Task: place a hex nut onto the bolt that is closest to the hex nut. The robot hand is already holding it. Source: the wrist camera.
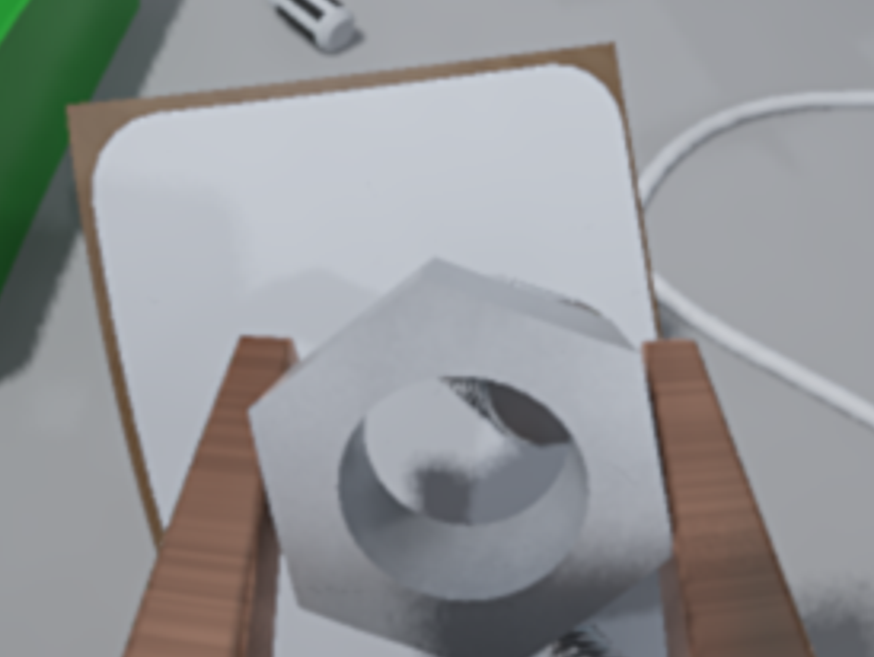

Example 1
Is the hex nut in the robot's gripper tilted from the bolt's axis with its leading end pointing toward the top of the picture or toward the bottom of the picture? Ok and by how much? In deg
0°
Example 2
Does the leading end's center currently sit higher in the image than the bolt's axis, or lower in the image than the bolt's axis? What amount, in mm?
Lower, 1.2 mm
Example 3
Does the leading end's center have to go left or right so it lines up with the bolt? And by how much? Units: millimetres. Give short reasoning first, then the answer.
Leading end at (467,433), bolt at (557,376)
Gap along the axis ≈ 16.5 mm
Pushed straight on, it lands at (426,394)
Its miss has a component of 131.7 px left
Scale that way ≈ 8.04 px/mm
Offset = 131.7 / 8.04 = 16.4 mm
Answer: Right, 16.4 mm
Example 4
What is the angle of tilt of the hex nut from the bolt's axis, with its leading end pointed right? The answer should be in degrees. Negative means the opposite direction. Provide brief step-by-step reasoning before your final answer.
Leading end at (467,433)
10 mm back along its center line: (464,466)
If it were straight, that would be at (499,464)
The difference has a component of 33.2 px left
At about 10.87 px/mm, that's 33.2 / 10.87 = 3.1 mm
Its rear end leans asin(3.1 / 10) = 18° that way, so its leading end points right
Answer: +18
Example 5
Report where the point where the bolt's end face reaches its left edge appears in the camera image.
(486,381)
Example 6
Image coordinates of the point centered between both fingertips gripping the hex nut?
(467,356)
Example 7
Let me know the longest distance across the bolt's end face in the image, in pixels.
145 px
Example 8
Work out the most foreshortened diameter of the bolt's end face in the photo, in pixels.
132 px
